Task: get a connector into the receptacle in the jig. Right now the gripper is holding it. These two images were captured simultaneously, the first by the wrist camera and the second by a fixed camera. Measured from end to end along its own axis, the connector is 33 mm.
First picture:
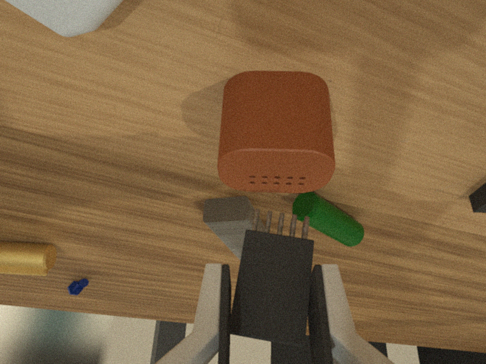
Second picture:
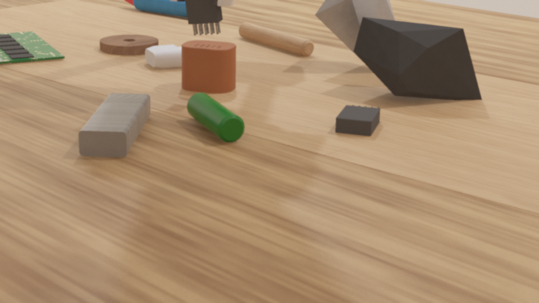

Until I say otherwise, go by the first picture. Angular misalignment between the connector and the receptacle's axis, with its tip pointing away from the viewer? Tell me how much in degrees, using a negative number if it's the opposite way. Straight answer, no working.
-1.4
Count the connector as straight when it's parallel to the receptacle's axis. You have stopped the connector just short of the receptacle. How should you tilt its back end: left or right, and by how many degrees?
Right, 7.6°
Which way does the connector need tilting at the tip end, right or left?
Left
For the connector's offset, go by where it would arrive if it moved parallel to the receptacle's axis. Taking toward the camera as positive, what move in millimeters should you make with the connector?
6 mm
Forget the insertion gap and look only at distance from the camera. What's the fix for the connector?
Move it toward the camera.
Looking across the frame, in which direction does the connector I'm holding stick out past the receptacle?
To the right.
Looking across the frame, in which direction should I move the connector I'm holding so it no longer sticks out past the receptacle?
To the left.
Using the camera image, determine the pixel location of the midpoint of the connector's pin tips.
(281, 215)
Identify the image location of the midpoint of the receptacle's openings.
(276, 180)
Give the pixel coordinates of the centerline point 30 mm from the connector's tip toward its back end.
(267, 326)
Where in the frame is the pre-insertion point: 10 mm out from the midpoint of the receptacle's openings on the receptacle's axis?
(276, 213)
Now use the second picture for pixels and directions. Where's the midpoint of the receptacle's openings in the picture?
(207, 46)
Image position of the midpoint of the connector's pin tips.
(207, 34)
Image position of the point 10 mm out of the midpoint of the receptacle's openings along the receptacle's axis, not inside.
(207, 29)
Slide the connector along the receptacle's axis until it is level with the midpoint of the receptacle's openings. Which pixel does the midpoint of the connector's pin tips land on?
(207, 48)
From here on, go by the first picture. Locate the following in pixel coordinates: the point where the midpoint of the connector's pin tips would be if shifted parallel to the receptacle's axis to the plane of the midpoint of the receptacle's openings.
(281, 189)
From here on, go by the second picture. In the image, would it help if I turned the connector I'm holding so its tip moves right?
No
